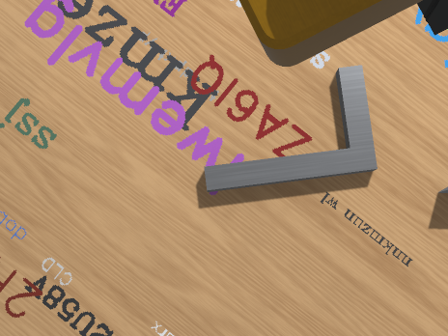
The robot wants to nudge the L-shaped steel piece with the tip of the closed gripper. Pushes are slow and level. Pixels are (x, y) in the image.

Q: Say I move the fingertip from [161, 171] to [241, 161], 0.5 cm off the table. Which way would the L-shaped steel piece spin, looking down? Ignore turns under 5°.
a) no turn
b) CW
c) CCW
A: a
